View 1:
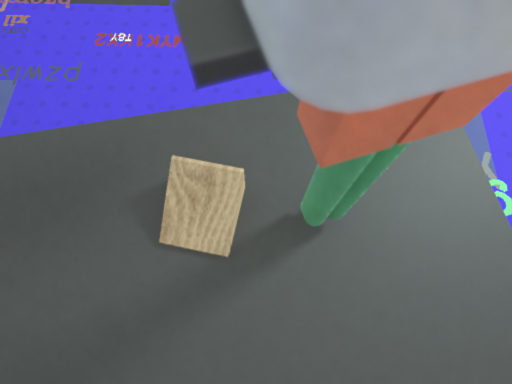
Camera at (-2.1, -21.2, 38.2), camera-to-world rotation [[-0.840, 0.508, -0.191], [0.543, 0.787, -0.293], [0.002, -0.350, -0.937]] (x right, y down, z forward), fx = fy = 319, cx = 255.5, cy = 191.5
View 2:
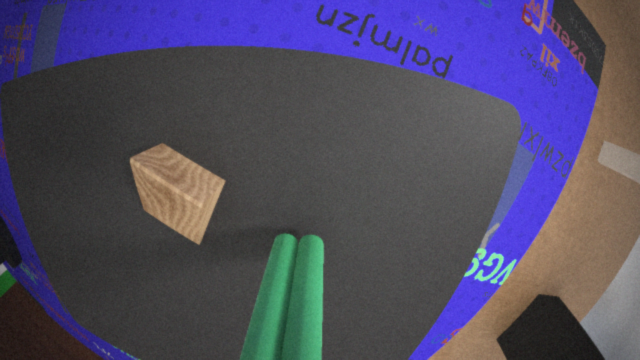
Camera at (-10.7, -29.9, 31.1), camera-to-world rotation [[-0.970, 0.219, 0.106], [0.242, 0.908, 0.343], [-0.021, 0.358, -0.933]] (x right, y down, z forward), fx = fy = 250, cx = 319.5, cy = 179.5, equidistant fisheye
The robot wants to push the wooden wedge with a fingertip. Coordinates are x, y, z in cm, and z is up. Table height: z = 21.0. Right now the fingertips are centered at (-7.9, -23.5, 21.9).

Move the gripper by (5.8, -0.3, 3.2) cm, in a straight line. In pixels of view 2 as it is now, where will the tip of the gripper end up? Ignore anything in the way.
(166, 299)

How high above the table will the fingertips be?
4.1 cm

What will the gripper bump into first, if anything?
Nothing

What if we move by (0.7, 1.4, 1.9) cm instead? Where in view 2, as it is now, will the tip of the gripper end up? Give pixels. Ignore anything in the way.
(289, 300)

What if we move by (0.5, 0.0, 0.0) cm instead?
(288, 249)
